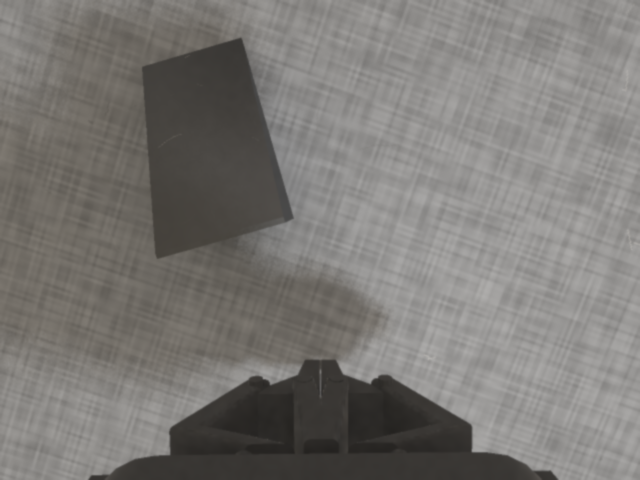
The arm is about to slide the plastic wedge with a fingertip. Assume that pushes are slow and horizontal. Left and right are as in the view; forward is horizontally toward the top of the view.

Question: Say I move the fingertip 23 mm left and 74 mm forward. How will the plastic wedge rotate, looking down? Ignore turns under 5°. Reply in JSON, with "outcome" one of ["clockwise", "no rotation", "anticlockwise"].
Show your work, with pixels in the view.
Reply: The push goes from (320, 387) to (256, 188).
In the view, it goes mostly up.
The center of mass is at (219, 167). Projected to the push's height, it's at (206, 162).
The push's line passes right of the center of mass.
Pushing up, right of the center of mass, turns it counterclockwise.
Answer: {"outcome": "anticlockwise"}
